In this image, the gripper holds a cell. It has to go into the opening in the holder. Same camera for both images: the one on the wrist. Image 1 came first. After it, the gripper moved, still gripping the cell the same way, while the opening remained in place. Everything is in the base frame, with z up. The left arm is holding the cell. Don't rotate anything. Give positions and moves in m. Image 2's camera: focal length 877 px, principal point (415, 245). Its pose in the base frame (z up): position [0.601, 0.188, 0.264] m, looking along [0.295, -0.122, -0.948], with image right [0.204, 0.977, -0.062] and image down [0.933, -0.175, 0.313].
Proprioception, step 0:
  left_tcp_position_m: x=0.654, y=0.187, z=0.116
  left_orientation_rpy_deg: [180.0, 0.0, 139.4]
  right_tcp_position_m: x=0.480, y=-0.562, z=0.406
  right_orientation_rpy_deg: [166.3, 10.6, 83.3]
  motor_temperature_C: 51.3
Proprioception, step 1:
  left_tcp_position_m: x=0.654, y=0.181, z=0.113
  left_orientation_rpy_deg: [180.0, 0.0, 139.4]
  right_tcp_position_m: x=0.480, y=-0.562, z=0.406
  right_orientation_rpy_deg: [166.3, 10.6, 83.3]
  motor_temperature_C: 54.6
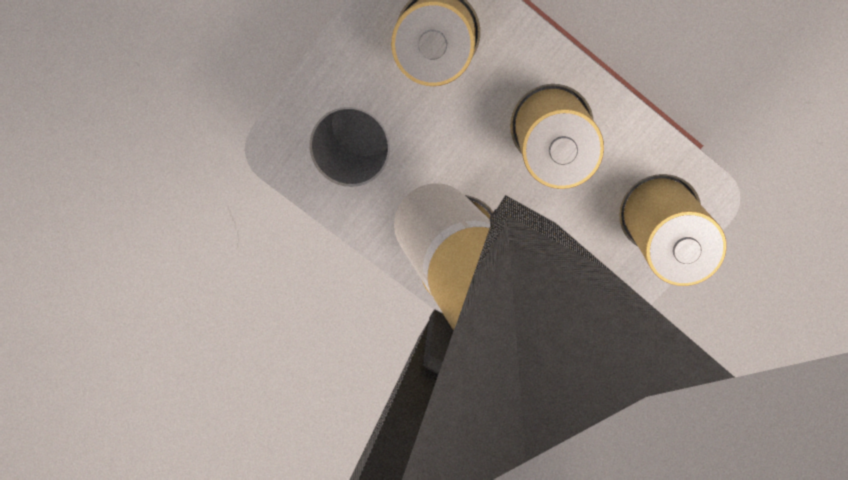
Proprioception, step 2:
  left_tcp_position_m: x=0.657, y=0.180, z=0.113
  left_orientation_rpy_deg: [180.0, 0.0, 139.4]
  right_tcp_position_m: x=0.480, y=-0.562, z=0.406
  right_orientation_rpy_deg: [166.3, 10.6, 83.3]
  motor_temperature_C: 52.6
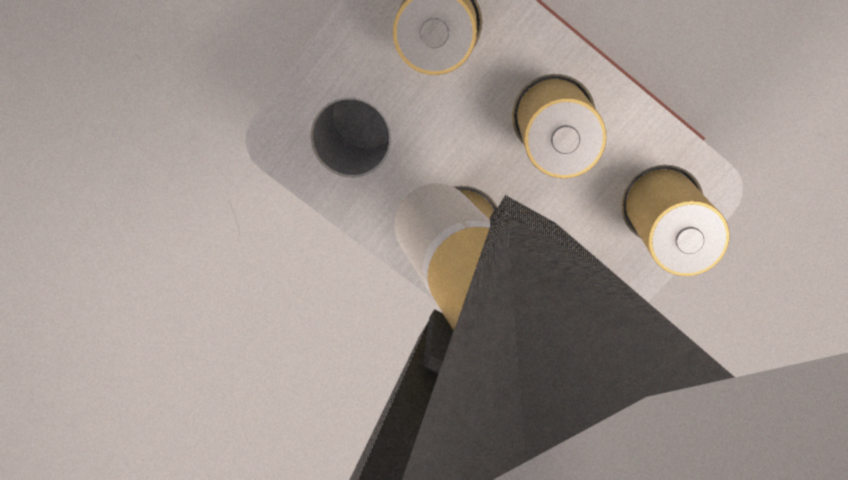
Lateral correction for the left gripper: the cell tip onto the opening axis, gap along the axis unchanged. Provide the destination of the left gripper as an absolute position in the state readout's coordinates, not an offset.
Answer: x=0.641, y=0.160, z=0.113
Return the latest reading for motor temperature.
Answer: 52.6 C
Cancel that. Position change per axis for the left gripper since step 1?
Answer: x=0.003, y=-0.001, z=0.000
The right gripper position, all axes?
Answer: x=0.480, y=-0.562, z=0.406
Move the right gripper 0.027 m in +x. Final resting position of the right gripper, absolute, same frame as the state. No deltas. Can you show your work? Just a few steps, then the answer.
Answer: Now at x=0.480, y=-0.562, z=0.406
Move by x=0.027, y=0.000, z=0.000
x: 0.480 + 0.027 = 0.507
y: -0.562 + 0.000 = -0.562
z: 0.406 + 0.000 = 0.406
Answer: x=0.507, y=-0.562, z=0.406
